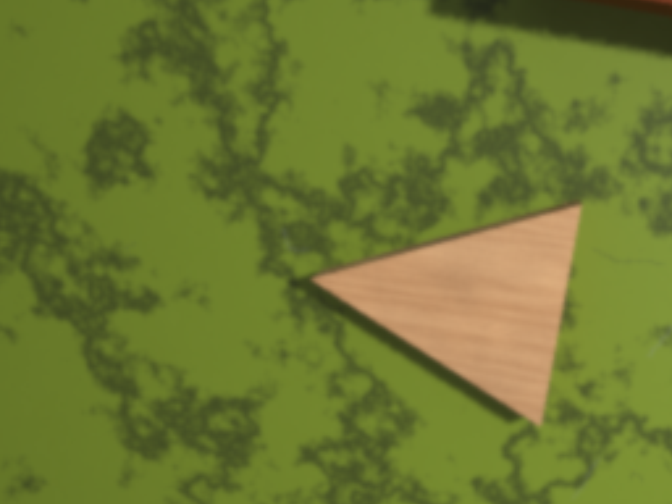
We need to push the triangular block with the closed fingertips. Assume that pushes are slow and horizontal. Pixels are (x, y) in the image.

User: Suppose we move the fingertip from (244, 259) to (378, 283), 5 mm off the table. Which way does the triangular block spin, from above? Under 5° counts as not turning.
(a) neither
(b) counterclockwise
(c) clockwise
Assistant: a
